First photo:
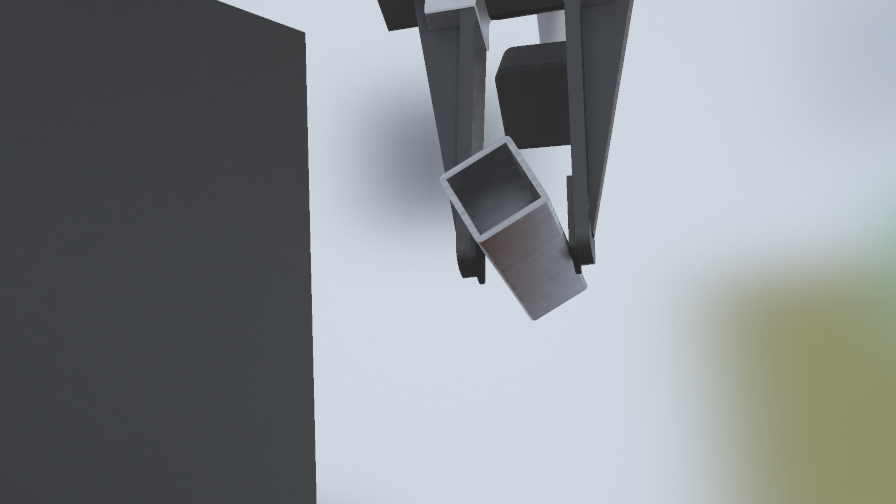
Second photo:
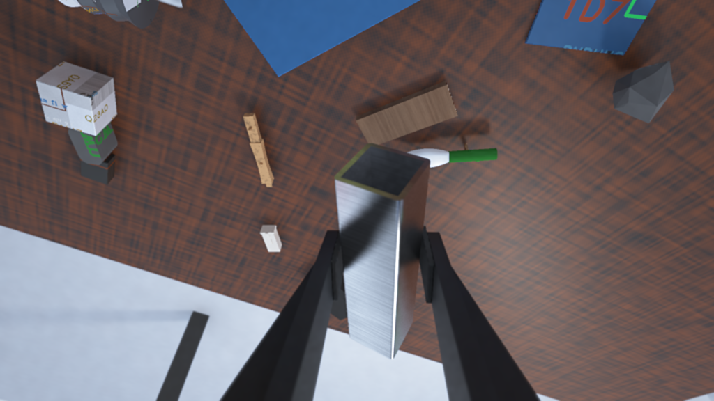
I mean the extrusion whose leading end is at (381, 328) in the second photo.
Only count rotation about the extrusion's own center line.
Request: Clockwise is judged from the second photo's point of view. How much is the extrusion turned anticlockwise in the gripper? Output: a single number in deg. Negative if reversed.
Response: -26.7

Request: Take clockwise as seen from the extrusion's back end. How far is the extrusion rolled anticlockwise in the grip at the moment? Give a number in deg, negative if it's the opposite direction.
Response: -26.7

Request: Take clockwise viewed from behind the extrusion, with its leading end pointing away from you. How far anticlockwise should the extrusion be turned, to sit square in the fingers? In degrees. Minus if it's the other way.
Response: +26.7
